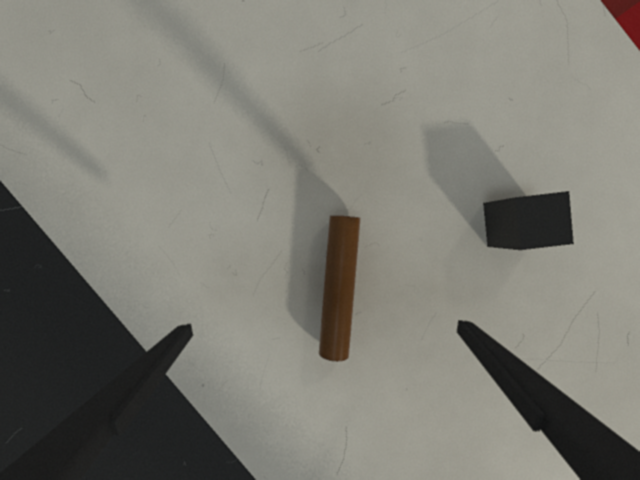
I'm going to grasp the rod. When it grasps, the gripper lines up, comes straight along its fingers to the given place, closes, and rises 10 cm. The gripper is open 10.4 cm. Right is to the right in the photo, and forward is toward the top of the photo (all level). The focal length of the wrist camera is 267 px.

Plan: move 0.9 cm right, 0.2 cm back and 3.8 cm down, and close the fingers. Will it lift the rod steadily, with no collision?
Yes.

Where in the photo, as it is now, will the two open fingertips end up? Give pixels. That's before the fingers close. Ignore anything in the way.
(244, 306) and (438, 303)

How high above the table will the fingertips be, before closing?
0.5 cm

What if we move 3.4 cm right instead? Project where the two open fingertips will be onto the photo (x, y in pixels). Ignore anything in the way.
(277, 329) and (542, 326)

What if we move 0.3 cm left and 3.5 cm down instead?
(219, 304) and (417, 302)

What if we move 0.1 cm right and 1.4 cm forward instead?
(194, 294) and (459, 290)

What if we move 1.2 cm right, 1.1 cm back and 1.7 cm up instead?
(204, 380) and (517, 376)

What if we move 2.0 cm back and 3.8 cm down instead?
(227, 339) and (420, 336)

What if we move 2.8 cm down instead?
(219, 308) and (428, 305)
